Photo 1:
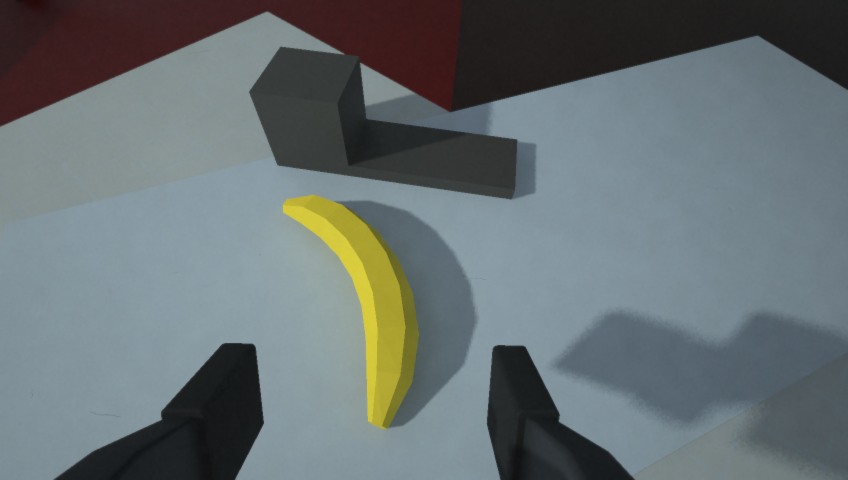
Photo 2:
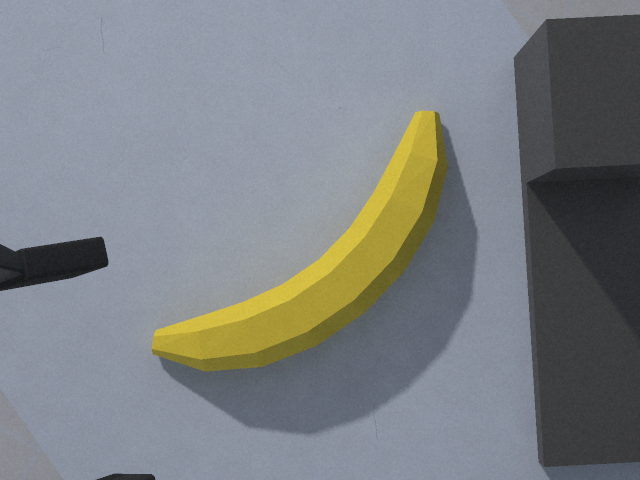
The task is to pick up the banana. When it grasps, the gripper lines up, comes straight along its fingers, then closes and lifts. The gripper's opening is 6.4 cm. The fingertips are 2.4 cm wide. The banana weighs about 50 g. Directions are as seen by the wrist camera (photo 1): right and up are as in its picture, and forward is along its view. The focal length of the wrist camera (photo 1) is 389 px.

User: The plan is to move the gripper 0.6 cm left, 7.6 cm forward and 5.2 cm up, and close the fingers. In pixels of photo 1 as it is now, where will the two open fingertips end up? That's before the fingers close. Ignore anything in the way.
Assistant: [315, 215] and [450, 218]

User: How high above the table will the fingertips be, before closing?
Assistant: 4.6 cm

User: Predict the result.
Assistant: The fingers miss it, and close on air.

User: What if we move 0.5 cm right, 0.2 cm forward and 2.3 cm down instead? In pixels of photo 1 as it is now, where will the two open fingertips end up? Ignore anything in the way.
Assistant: [280, 463] and [504, 463]
